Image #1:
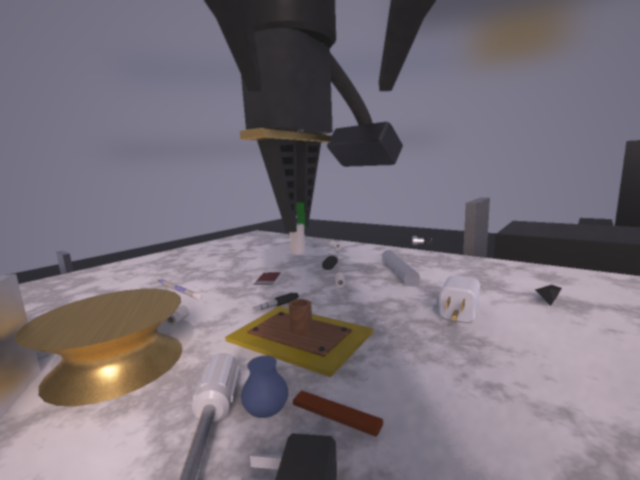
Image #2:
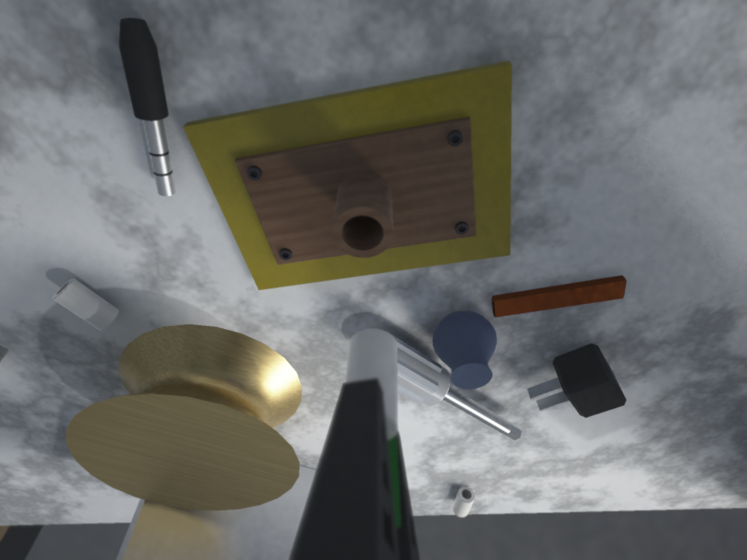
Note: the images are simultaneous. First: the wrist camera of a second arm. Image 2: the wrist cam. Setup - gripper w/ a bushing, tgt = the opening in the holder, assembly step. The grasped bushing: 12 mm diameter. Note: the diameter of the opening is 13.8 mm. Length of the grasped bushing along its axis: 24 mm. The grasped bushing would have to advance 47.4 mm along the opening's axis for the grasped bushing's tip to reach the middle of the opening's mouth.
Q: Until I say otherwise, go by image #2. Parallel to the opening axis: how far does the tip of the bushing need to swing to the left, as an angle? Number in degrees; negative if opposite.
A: 1
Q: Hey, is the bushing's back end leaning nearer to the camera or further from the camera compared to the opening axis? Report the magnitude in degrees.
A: nearer, 1 degree
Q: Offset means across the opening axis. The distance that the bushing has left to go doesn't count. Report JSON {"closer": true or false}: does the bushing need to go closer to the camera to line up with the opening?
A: {"closer": true}
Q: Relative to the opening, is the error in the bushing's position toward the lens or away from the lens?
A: Away from the lens
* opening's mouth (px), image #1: [299, 303]
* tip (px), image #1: [298, 252]
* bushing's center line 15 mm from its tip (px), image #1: [297, 235]
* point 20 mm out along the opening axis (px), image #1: [298, 282]
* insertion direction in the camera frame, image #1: [0.05, 0.98, 0.21]
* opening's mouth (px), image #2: [362, 233]
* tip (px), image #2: [373, 345]
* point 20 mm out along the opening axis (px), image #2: [360, 271]
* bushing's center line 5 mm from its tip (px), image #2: [372, 360]
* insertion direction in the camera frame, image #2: [0.01, -0.64, 0.77]
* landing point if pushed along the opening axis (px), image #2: [374, 237]
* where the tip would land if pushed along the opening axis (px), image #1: [301, 305]
